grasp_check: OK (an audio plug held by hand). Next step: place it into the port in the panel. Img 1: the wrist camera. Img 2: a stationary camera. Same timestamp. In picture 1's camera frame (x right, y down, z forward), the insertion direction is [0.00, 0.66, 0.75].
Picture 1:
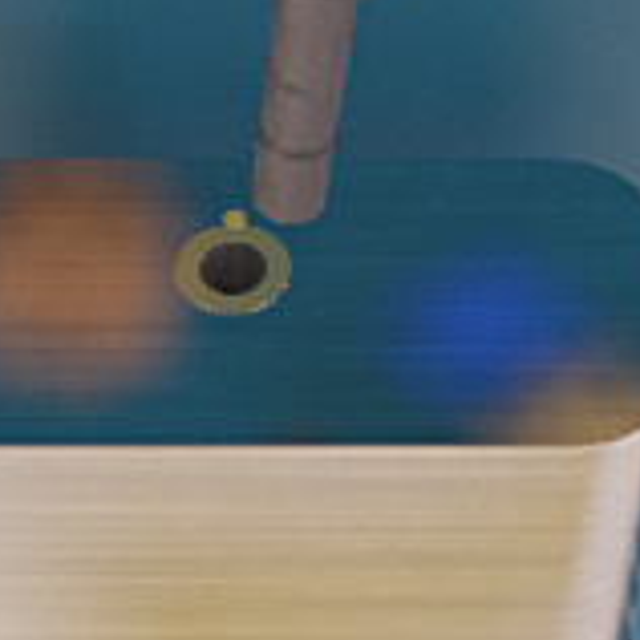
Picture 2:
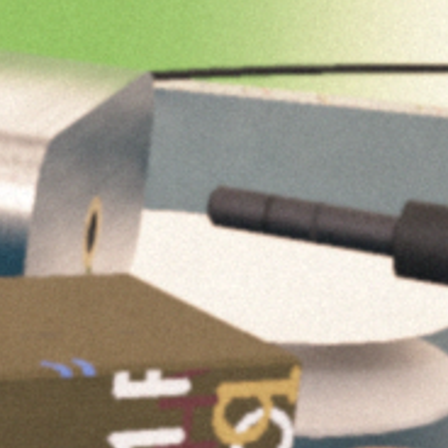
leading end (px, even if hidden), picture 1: (287, 202)
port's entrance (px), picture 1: (232, 268)
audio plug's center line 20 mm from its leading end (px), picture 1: (311, 38)
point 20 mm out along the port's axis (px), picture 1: (222, 125)
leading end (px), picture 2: (211, 205)
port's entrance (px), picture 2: (91, 232)
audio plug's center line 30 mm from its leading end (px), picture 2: (403, 238)
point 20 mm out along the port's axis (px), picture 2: (218, 252)
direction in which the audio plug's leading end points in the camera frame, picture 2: [-0.95, -0.18, 0.27]
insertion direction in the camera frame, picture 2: [-0.98, -0.16, 0.15]
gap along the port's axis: 19.1 mm
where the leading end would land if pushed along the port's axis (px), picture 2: (88, 185)
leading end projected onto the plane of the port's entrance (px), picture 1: (292, 337)
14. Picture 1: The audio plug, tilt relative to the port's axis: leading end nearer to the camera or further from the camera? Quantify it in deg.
further, 1.0°
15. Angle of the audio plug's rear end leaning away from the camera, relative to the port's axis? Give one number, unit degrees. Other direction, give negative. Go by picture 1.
-1.0
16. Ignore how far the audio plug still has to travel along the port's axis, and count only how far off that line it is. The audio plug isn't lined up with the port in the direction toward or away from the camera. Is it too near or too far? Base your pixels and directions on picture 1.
Too near
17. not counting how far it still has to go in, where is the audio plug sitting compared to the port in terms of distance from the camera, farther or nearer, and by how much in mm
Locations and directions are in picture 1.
nearer, 8.8 mm
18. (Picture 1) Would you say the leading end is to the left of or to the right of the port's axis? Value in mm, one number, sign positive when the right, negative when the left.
5.3
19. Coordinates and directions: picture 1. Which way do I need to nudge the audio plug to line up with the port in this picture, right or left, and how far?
Left, 5.3 mm
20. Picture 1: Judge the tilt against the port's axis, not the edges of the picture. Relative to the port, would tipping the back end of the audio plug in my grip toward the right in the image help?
No
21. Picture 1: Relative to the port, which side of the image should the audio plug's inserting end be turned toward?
Right
